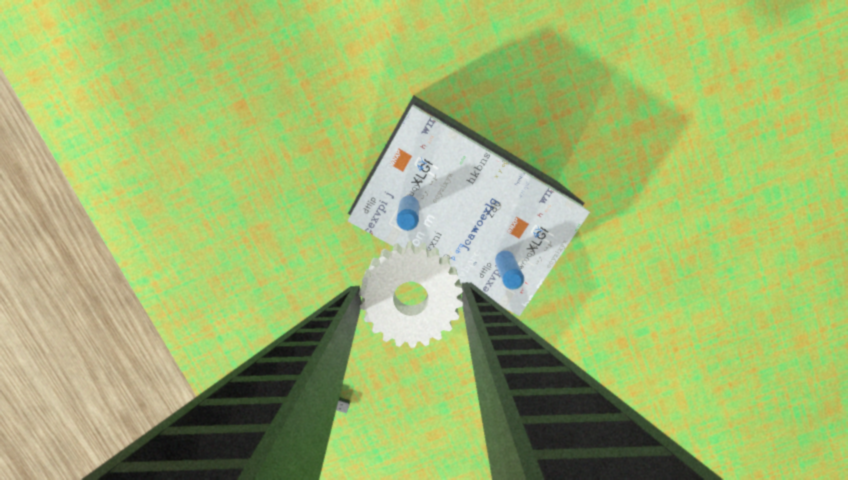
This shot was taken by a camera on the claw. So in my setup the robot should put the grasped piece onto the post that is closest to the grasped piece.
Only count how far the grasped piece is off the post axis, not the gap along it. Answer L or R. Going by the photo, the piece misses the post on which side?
R
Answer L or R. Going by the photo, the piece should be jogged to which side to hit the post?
L
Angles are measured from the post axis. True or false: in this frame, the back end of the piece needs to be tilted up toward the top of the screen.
False
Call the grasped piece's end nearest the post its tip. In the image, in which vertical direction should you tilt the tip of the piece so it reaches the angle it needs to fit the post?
Up
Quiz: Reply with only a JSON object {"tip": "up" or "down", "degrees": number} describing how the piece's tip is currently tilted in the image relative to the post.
{"tip": "down", "degrees": 4}
